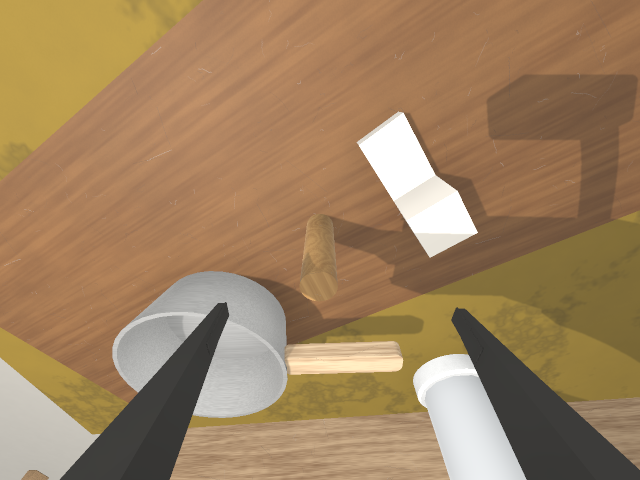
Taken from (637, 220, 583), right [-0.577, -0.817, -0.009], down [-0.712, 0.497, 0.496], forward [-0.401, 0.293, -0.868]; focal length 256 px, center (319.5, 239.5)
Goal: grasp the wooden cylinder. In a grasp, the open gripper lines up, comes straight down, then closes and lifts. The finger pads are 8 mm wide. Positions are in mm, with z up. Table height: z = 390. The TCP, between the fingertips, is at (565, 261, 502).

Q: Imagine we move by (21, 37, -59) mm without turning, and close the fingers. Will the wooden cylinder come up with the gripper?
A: No.
